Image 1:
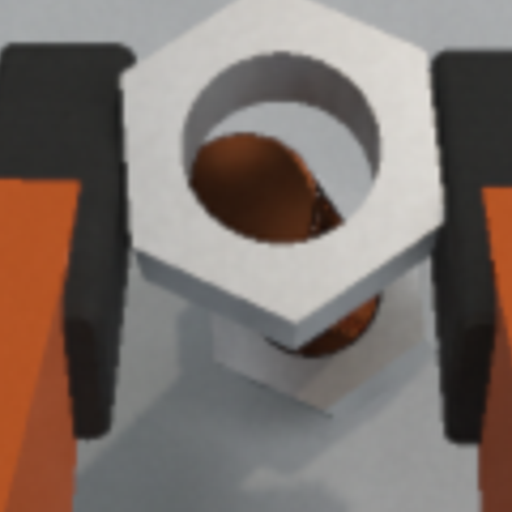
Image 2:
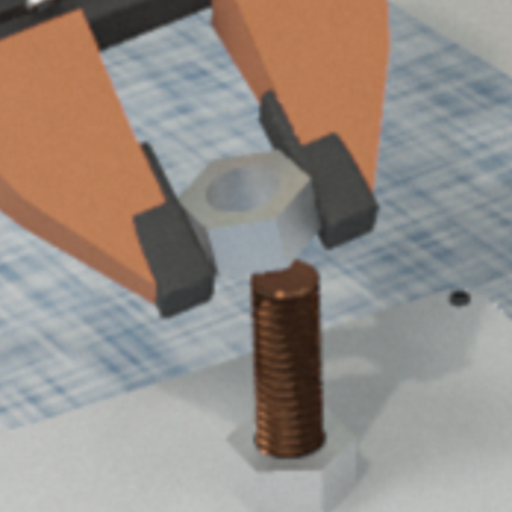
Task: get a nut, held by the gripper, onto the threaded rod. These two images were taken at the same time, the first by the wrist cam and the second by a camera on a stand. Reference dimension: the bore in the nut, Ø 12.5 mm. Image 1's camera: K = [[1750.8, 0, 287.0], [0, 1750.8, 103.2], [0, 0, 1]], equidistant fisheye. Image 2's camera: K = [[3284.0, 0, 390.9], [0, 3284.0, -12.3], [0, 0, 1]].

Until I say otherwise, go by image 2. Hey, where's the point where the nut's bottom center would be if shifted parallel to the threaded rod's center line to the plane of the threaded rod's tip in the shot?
(257, 279)
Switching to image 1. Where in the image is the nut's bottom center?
(280, 189)
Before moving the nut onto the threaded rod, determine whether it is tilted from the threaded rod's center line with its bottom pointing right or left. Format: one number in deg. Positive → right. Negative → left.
-11
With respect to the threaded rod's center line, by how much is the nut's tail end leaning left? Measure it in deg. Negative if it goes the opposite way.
-11
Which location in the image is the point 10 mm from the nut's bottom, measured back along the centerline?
(281, 147)
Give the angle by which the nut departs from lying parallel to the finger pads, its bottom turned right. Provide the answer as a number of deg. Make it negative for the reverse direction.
0
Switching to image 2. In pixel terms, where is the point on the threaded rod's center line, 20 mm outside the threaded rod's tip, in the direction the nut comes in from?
(281, 170)
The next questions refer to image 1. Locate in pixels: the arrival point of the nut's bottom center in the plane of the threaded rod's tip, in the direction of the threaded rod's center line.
(300, 215)
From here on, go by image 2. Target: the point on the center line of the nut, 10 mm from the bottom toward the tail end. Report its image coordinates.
(243, 189)
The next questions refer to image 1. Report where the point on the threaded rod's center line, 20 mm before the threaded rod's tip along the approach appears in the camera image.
(170, 133)
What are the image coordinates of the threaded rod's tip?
(238, 207)
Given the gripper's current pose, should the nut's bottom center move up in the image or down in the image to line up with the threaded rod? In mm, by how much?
1 mm up
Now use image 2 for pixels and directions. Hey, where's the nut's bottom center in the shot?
(255, 238)
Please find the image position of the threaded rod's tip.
(284, 275)
